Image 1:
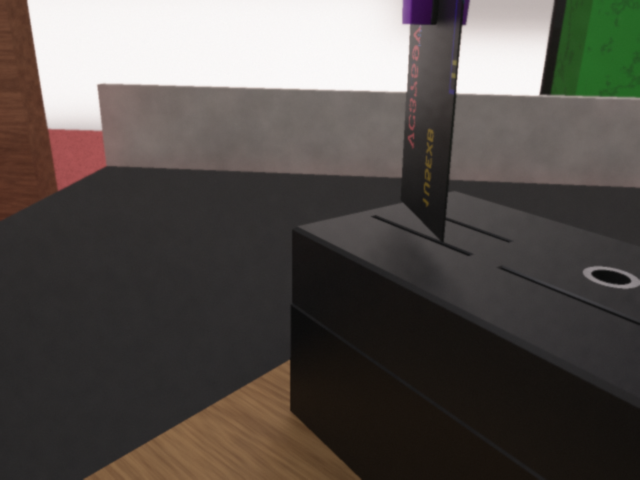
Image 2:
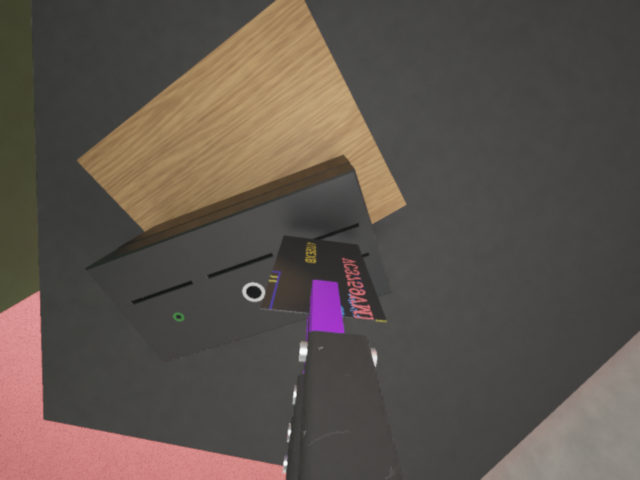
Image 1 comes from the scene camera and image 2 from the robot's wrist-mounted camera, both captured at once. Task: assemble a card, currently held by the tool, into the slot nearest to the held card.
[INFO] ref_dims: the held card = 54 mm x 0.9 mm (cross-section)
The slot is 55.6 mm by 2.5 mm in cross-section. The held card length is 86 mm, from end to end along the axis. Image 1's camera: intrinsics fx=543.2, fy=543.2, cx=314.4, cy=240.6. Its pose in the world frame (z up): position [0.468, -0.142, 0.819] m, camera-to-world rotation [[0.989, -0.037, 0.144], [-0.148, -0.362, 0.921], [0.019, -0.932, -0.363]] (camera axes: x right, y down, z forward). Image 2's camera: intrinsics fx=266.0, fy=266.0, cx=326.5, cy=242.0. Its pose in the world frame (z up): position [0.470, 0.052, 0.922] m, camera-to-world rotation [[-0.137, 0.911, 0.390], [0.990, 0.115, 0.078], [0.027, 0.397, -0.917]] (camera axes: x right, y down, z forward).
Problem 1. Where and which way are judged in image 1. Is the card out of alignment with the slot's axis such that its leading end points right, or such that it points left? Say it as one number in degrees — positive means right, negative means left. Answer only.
1
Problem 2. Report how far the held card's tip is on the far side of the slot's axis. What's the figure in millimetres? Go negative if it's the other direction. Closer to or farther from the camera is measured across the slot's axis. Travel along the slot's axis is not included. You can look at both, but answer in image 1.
-1.7
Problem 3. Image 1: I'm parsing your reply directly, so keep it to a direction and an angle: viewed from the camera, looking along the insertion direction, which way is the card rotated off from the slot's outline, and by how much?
clockwise 28°
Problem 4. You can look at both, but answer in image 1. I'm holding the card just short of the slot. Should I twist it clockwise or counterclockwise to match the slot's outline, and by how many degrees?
Counterclockwise, 28 degrees.
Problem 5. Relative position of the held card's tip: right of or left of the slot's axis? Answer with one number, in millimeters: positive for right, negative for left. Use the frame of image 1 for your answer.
0.3
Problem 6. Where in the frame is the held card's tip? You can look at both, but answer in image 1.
(419, 219)
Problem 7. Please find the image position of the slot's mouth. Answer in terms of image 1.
(417, 233)
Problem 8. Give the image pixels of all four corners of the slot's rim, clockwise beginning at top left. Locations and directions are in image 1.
(371, 216), (375, 215), (472, 254), (468, 255)
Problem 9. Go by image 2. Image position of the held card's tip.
(321, 240)
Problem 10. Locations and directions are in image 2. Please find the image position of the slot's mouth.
(323, 237)
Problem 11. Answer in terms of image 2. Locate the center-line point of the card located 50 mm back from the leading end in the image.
(322, 274)
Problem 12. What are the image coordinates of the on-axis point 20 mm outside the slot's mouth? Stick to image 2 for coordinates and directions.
(323, 248)
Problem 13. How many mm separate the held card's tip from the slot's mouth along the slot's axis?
7.1 mm
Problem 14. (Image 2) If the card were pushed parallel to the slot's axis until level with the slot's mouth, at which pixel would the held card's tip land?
(321, 236)
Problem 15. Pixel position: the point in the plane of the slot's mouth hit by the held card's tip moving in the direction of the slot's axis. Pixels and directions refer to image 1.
(418, 235)
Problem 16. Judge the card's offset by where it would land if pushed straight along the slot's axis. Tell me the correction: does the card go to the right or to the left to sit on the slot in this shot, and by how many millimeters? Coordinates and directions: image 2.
To the right, 1.6 millimeters
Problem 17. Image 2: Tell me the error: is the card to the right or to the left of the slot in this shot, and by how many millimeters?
To the left, 1.6 millimeters
